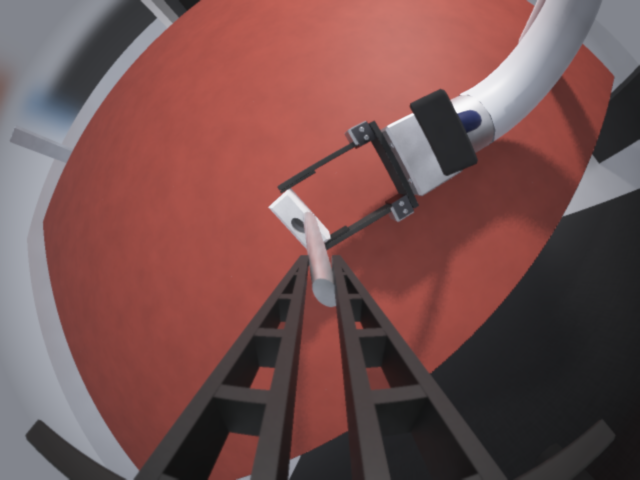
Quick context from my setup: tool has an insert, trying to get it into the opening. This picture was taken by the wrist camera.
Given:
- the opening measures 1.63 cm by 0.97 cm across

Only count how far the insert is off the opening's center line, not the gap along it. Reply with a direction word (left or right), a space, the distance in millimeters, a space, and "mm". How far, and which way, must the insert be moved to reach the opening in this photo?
left 10 mm
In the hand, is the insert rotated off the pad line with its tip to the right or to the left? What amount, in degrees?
6° left
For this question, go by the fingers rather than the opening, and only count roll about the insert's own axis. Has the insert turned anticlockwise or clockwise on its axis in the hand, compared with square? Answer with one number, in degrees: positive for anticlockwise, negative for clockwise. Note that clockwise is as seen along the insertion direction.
31
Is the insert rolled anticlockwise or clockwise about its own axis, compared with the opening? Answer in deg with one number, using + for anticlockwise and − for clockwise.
-9
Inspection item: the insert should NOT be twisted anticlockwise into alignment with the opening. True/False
False
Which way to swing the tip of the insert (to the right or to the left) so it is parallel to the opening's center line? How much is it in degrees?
4° right
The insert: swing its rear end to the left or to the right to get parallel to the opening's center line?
Left
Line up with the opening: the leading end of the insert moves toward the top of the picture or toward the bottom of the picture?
Down
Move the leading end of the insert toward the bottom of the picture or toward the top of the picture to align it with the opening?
Down
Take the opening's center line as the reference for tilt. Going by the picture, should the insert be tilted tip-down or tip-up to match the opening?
tip-down
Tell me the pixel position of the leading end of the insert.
[310, 220]
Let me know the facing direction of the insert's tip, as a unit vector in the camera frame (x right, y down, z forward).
[-0.10, -0.37, 0.92]
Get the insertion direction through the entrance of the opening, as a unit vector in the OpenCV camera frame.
[-0.03, -0.29, 0.96]
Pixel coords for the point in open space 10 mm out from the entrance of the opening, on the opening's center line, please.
[298, 228]
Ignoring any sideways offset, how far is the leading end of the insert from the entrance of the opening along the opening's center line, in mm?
Hard to tell when looking along the axis: probably 4 to 26 mm. A side view would settle it.
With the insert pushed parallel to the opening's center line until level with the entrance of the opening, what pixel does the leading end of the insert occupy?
[310, 218]
